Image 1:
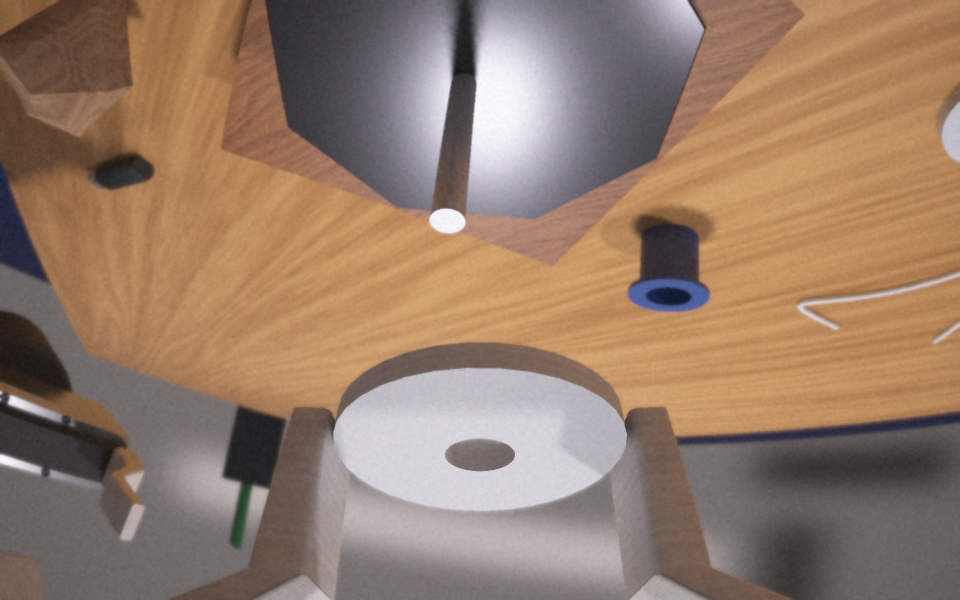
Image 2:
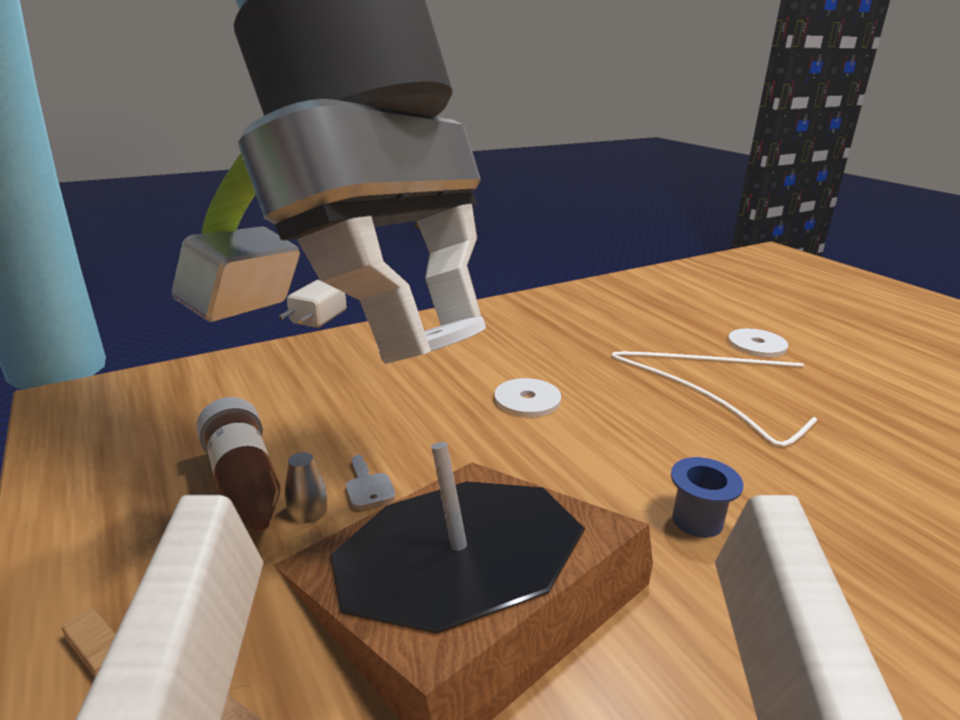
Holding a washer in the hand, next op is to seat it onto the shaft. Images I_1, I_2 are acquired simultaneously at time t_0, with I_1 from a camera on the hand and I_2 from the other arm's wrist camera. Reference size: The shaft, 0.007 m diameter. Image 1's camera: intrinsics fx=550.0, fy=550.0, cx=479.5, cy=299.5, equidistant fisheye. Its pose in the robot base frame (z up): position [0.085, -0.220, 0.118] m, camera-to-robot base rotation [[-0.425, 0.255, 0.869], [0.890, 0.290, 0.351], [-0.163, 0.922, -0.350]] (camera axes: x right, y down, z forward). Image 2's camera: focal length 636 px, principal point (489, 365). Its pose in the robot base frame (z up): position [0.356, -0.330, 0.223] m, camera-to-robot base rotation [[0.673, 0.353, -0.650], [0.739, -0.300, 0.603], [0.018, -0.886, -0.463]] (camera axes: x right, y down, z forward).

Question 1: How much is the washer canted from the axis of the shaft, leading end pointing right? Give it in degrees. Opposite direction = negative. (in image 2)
7.3

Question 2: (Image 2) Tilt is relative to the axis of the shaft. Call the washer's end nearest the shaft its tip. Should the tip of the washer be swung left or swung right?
It should be swung left.

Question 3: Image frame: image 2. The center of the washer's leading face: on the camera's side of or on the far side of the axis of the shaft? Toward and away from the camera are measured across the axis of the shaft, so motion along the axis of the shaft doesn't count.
far side

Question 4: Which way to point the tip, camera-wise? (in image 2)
Away from the camera.

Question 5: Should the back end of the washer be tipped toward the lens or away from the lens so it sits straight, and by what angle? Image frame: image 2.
Toward the lens, 7.2°
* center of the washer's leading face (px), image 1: (479, 431)
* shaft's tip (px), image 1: (447, 221)
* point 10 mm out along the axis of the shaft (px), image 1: (443, 260)
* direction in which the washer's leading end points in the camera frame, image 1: [0.00, -0.72, 0.70]
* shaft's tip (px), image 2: (439, 445)
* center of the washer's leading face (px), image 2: (434, 343)
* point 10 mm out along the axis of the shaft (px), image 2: (434, 423)
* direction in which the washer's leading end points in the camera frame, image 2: [0.30, 0.94, 0.17]
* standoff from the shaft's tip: 42.4 mm
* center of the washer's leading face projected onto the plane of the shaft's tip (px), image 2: (451, 437)
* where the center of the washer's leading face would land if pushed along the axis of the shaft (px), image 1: (489, 229)

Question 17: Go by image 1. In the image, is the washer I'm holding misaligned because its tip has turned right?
No
